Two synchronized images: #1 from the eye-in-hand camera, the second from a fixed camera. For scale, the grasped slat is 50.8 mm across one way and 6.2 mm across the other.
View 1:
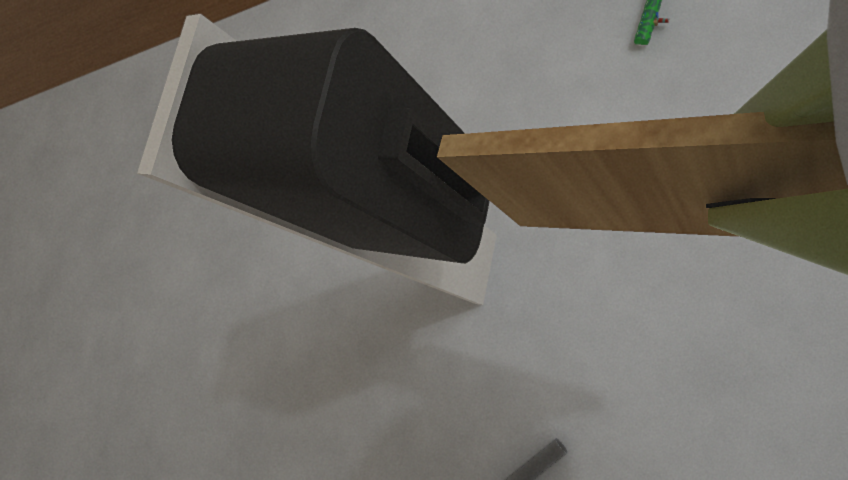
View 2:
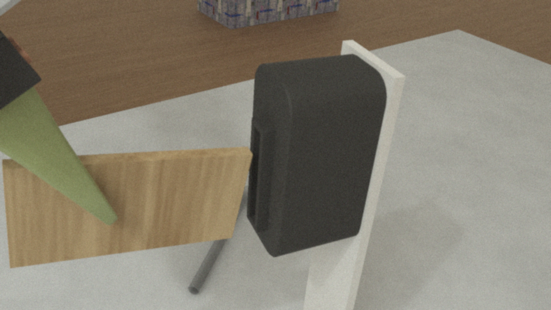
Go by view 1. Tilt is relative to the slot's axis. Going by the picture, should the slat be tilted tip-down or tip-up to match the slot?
tip-up
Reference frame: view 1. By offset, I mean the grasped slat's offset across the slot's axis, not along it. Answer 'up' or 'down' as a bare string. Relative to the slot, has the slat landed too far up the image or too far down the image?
down
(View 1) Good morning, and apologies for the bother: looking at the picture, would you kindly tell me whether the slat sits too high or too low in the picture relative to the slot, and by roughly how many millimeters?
Too low, by 2.8 mm
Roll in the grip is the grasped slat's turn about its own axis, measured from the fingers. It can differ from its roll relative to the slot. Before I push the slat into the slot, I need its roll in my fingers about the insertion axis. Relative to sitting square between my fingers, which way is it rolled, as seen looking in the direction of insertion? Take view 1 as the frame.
Clockwise
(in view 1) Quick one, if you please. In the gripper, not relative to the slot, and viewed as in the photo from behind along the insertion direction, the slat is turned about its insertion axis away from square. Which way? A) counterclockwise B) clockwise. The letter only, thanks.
B
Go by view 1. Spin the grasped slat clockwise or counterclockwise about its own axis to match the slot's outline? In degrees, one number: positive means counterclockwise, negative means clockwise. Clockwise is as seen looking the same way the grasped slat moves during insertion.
4.3
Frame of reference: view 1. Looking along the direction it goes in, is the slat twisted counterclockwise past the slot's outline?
No.
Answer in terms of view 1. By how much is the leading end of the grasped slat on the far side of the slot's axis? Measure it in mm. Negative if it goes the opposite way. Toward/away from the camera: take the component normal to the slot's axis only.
7.7
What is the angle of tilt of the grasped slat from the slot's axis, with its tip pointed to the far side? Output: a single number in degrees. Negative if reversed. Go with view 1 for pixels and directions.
7.4
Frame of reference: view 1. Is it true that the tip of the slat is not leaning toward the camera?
Yes
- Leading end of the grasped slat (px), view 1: (485,186)
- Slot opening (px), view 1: (453,174)
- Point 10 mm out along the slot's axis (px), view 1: (485,176)
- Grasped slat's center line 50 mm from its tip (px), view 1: (667,185)
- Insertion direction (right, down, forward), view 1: [-0.86, -0.10, 0.49]
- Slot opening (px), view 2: (254,177)
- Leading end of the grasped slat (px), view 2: (239,194)
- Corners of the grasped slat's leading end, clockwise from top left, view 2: (247,146), (253,154), (232,237), (228,229)
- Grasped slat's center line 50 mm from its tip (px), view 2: (132,204)
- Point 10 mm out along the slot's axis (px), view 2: (234,181)
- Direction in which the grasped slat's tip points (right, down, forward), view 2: [0.89, -0.06, 0.45]
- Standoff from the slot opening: 6.9 mm
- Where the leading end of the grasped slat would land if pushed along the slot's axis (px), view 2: (253,191)
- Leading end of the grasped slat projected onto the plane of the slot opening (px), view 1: (464,185)
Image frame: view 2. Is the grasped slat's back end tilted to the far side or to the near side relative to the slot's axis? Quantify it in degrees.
Near side, 5.5°
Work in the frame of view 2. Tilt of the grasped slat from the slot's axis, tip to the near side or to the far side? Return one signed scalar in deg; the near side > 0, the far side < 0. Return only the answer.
-5.5
